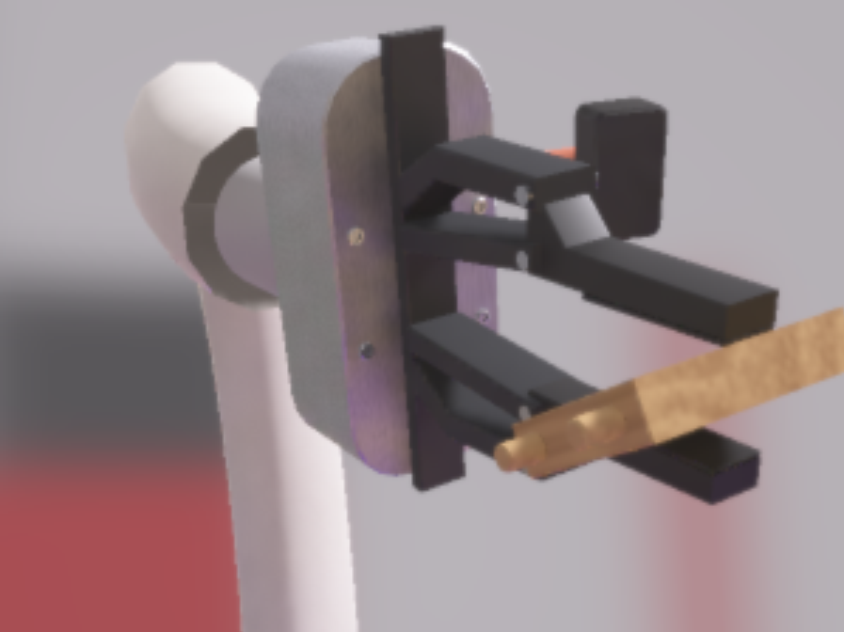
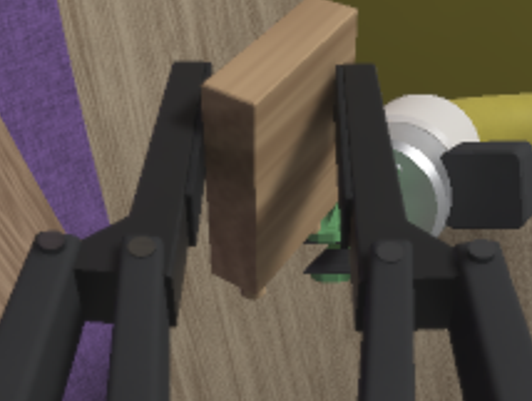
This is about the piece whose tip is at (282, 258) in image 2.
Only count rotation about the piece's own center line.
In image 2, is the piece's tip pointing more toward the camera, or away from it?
Away

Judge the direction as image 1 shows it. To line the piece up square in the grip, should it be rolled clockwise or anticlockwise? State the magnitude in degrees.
Clockwise, 31°

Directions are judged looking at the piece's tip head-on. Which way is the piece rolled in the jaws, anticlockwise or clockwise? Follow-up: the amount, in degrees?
Anticlockwise, 31°
